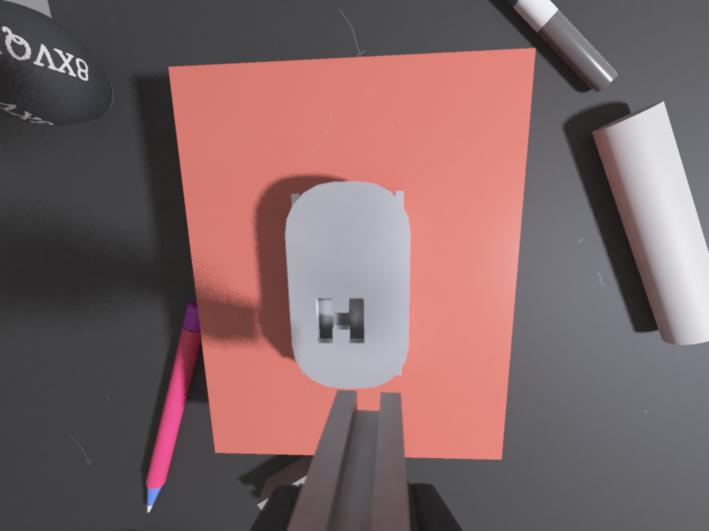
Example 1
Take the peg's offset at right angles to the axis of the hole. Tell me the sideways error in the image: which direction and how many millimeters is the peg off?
Right, 12.4 mm

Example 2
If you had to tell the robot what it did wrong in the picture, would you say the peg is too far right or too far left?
I'd say it's too far right.

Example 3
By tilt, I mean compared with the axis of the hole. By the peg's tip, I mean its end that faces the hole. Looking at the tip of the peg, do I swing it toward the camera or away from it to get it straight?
Toward

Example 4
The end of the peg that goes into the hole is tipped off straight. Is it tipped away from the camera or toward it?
away

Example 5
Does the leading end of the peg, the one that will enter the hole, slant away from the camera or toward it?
away

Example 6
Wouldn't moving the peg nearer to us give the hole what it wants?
Yes

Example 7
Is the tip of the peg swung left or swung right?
It's swung right.

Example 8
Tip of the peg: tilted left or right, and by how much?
Right by 5°

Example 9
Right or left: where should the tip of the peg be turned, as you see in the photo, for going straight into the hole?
left
